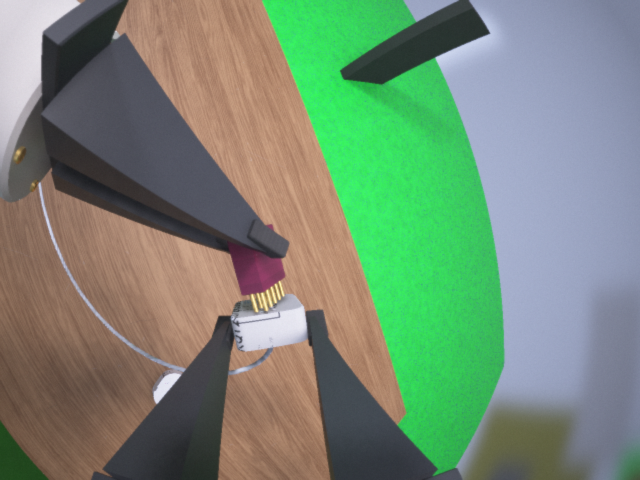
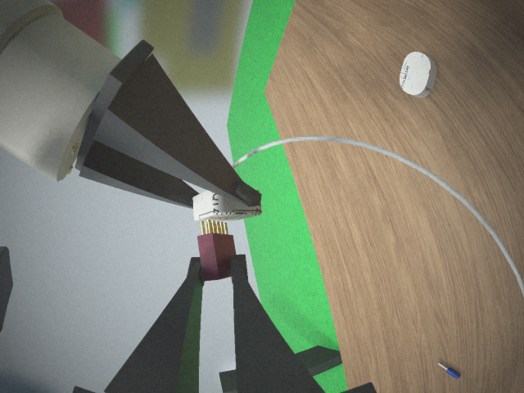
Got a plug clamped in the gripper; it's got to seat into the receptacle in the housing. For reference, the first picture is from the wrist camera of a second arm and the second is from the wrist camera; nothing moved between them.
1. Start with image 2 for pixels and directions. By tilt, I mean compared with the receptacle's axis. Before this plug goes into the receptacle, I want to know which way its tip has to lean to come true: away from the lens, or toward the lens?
Toward the lens
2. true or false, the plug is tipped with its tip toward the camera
false
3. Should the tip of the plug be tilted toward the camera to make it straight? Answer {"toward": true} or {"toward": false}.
{"toward": true}
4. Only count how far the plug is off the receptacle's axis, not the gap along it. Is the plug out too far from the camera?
No
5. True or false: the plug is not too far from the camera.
True
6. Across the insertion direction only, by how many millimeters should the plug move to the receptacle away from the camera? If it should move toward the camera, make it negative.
+2.0 mm
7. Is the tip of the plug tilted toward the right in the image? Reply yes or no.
no
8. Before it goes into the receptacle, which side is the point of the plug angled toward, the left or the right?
It's angled toward the left.
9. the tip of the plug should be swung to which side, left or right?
right
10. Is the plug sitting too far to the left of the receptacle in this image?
Yes
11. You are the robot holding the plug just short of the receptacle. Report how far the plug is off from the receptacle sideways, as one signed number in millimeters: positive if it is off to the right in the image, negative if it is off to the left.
-6.3 mm
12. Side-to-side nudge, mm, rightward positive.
6.3 mm
